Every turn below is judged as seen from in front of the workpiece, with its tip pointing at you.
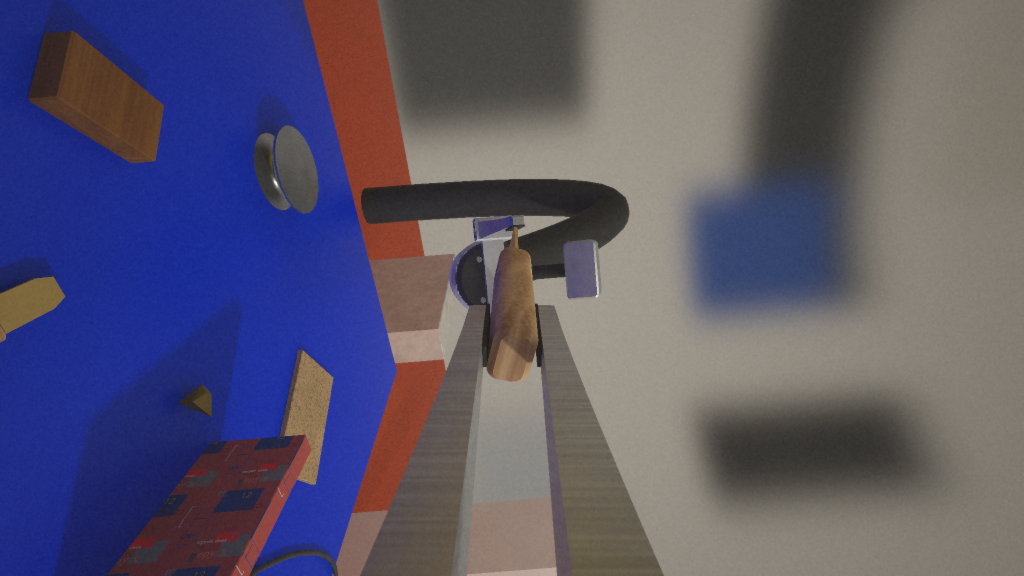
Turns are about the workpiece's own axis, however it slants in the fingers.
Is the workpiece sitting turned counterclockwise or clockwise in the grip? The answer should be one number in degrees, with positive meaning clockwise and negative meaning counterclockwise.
-13
